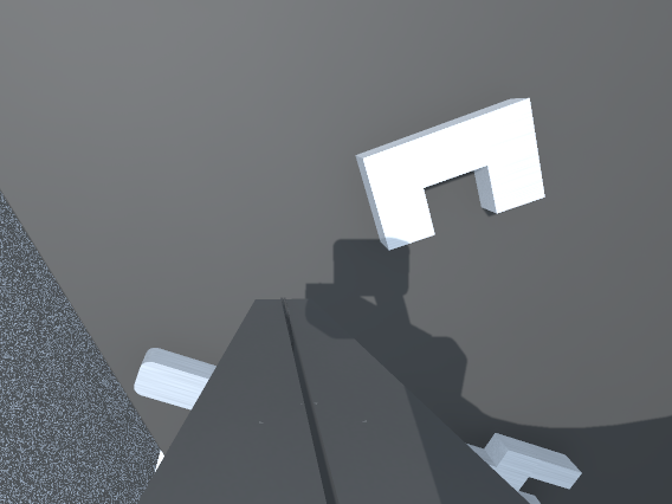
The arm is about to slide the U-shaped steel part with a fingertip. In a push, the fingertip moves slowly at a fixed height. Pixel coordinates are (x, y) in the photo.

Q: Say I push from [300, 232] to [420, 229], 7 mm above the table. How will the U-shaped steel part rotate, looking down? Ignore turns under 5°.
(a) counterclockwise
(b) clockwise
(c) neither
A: a
